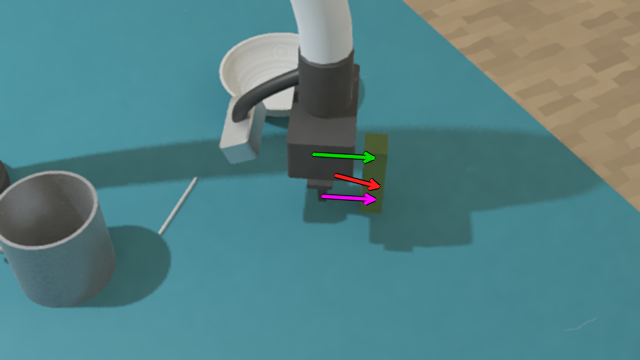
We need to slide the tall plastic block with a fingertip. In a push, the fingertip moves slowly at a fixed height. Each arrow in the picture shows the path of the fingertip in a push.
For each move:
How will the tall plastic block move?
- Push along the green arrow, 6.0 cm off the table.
It starts to tip over.
